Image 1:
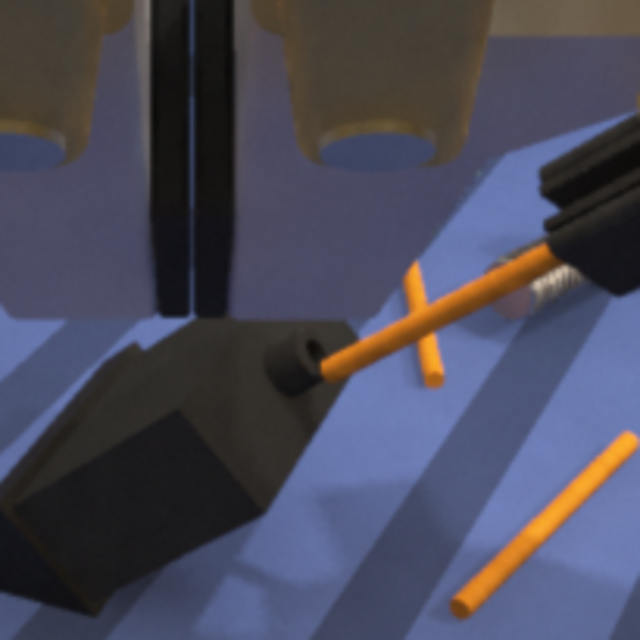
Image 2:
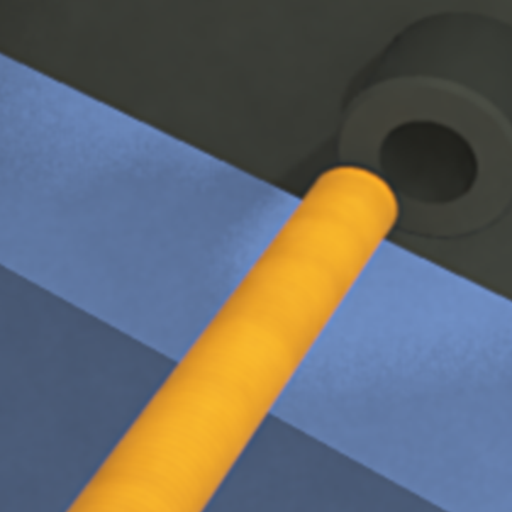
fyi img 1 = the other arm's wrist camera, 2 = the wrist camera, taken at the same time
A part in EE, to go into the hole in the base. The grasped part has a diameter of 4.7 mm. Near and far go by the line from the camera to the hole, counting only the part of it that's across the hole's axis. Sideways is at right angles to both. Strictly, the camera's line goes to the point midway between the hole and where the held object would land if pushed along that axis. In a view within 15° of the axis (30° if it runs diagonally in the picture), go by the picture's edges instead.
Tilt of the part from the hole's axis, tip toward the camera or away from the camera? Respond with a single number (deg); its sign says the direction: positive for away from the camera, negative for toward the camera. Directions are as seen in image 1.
1.4
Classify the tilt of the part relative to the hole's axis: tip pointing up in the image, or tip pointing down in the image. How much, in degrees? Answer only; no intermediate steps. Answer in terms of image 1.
up, 1.6°
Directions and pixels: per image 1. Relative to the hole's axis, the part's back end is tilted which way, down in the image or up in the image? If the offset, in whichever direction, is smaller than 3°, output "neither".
neither
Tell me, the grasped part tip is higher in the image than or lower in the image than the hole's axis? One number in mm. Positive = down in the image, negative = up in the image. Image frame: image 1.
4
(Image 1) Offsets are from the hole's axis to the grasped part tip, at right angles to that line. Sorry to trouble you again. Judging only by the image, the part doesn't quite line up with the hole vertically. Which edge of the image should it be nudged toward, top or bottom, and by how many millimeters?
Top, 4 mm
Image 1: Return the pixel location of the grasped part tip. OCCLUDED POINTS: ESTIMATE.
(329, 372)
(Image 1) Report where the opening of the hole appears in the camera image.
(316, 352)
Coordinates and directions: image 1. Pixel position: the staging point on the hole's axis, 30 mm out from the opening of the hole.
(443, 278)
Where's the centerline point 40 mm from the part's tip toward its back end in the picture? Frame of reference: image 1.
(506, 280)
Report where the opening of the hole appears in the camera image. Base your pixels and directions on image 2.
(428, 162)
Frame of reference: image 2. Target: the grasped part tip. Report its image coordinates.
(354, 204)
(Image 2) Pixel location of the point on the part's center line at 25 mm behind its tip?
(150, 490)
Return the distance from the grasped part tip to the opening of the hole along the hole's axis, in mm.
1 mm
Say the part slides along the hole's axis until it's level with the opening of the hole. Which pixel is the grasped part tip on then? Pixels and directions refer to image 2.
(361, 192)
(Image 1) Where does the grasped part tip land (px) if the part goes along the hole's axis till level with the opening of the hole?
(324, 374)
